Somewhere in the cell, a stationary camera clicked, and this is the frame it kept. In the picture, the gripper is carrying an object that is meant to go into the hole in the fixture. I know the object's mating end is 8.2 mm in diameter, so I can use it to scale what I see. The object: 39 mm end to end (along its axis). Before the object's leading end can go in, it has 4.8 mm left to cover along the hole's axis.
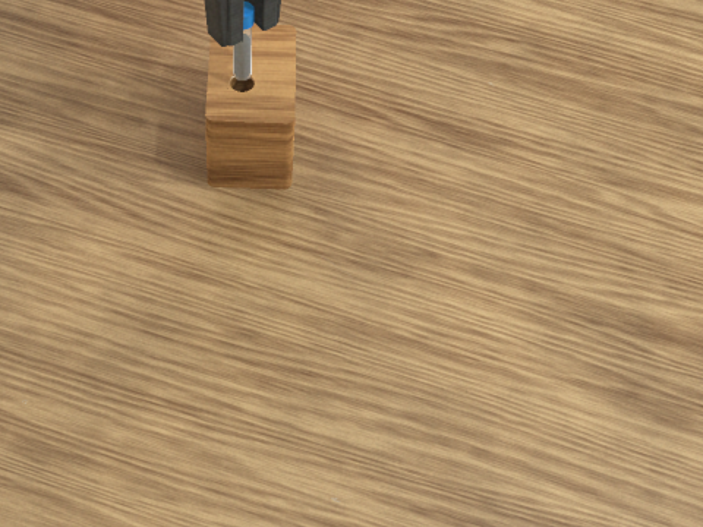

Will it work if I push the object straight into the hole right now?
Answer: Yes. It's lined up and straight, so slide it straight in.

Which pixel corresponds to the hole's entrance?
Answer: x=242, y=82

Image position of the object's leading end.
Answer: x=242, y=74

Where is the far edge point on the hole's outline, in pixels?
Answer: x=242, y=74

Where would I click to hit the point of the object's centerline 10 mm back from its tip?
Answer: x=242, y=58

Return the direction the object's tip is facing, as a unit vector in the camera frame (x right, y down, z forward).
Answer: [-0.10, 0.61, 0.78]

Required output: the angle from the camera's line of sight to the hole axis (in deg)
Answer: 44

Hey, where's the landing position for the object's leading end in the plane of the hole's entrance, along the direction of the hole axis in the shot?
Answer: x=242, y=82

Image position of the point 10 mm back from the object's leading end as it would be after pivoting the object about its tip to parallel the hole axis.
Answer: x=242, y=58
